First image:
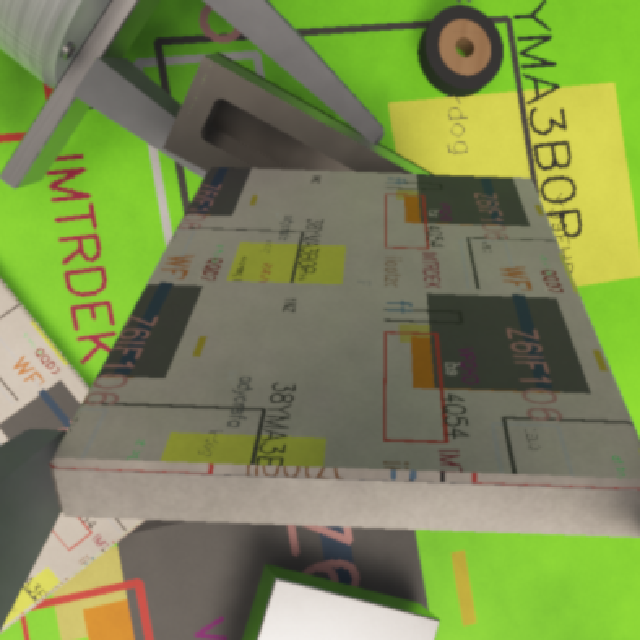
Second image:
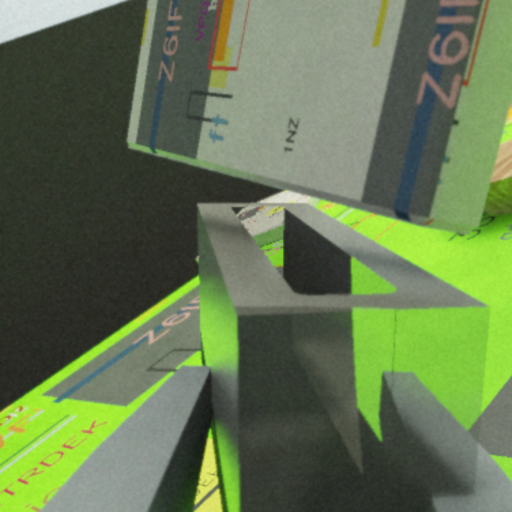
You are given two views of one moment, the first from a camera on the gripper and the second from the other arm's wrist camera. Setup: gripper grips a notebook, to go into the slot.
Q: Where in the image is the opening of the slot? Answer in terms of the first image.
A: (351, 194)
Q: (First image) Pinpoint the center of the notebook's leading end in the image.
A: (369, 190)
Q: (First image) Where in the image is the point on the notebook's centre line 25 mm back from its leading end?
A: (367, 229)
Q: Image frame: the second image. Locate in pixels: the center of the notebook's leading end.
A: (258, 181)
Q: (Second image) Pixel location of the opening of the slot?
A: (286, 235)
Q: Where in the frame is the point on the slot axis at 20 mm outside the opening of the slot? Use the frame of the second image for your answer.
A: (287, 105)
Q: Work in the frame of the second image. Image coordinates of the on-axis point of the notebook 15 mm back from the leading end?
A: (277, 85)
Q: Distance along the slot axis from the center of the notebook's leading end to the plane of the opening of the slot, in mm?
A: 8.4 mm
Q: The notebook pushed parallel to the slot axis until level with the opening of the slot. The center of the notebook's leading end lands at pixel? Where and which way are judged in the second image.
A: (259, 233)
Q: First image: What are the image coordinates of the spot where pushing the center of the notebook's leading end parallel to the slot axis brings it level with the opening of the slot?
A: (367, 185)
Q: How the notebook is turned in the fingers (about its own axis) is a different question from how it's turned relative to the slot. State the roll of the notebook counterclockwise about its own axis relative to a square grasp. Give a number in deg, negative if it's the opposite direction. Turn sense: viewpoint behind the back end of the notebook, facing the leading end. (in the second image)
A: 0
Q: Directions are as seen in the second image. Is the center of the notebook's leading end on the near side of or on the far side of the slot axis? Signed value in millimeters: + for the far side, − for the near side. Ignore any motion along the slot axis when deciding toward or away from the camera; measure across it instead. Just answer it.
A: +1.9
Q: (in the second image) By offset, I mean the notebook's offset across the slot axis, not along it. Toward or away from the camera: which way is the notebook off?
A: Away from the camera
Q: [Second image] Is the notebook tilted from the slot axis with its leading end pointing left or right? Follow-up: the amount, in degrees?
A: Left, 11°
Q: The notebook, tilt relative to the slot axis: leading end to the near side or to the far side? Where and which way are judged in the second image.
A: Near side
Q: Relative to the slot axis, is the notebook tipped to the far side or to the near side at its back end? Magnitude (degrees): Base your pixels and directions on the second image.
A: Far side, 2°
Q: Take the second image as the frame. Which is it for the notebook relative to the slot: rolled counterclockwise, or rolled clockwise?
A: Counterclockwise
